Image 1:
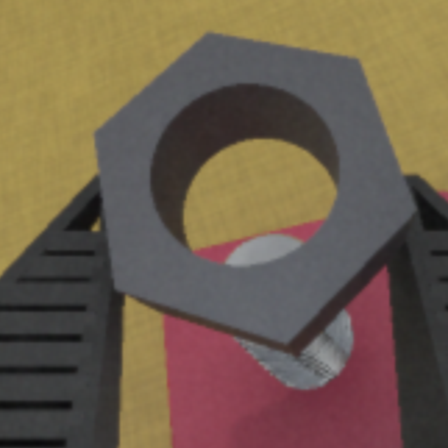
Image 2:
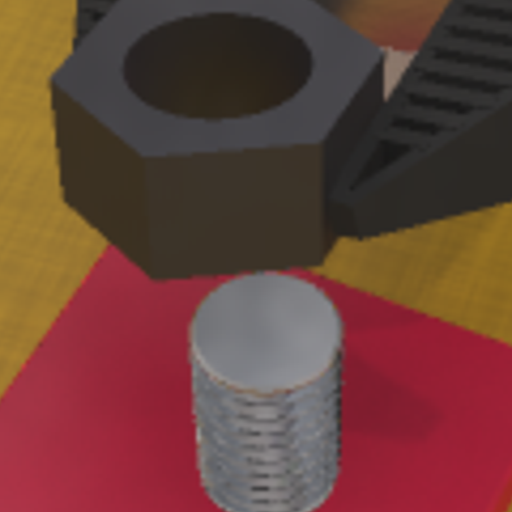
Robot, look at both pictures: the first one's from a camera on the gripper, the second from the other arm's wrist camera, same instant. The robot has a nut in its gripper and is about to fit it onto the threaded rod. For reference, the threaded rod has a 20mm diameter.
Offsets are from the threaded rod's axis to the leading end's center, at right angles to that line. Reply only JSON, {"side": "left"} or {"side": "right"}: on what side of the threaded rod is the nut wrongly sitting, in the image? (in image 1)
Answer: {"side": "right"}
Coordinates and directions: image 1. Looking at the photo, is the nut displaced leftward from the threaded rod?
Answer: No
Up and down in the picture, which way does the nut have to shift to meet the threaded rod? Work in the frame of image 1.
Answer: Down
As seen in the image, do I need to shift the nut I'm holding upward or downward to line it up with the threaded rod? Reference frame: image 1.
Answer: downward
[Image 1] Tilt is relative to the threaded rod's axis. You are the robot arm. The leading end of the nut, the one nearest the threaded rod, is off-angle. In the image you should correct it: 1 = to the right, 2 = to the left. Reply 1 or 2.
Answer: 1
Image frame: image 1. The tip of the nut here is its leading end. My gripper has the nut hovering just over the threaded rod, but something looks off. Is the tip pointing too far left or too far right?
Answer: Too far left.
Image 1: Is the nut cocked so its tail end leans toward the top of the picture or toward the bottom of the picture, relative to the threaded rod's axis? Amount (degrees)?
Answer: Down, 9°
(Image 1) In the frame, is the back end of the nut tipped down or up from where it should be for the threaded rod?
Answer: down
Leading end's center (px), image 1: (260, 211)
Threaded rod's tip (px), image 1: (270, 287)
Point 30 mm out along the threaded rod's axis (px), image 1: (217, 211)
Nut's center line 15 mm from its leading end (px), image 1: (244, 174)
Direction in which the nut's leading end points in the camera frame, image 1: [0.19, 0.43, 0.88]
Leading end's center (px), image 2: (223, 188)
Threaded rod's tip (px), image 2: (266, 328)
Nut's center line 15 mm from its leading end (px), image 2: (218, 79)
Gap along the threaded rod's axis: 25.0 mm
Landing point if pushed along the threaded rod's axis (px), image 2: (229, 322)
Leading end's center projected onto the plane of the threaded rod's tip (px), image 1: (296, 275)
